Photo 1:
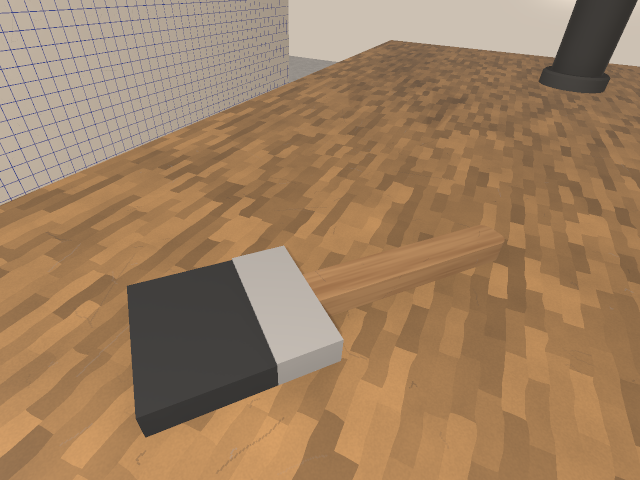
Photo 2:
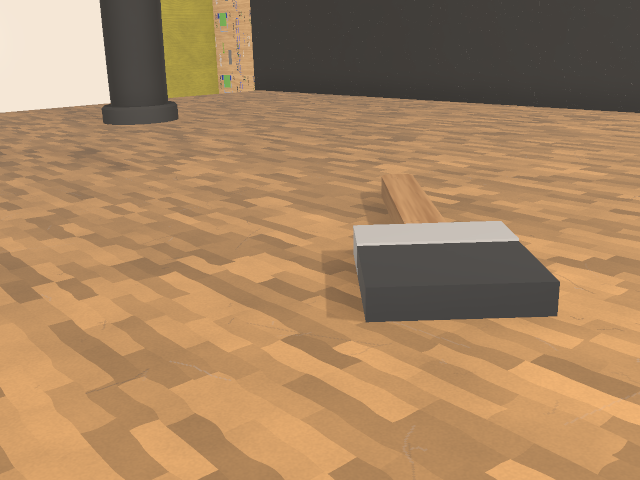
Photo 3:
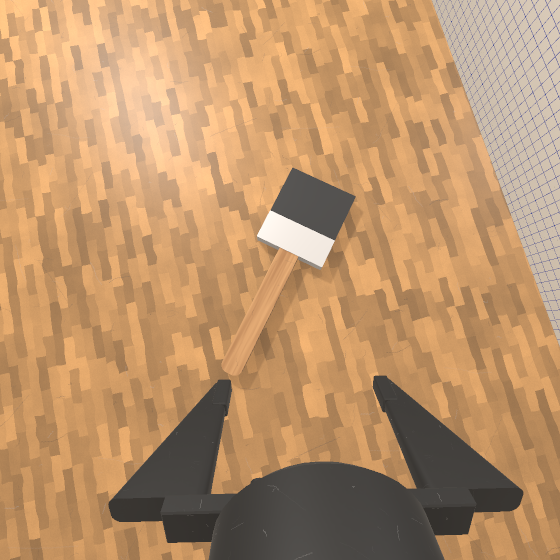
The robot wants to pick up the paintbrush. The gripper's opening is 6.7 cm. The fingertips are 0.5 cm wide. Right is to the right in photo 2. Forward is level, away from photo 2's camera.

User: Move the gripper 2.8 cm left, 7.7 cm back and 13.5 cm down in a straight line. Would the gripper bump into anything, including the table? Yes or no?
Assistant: Yes
